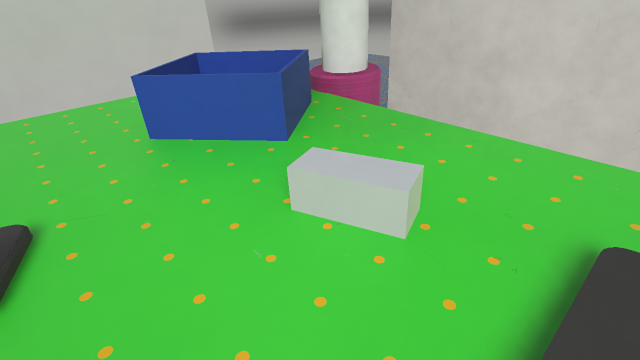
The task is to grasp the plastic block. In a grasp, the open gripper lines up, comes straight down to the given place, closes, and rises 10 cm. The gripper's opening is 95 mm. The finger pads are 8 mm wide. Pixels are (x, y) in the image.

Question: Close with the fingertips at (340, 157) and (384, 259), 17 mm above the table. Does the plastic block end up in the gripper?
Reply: Yes
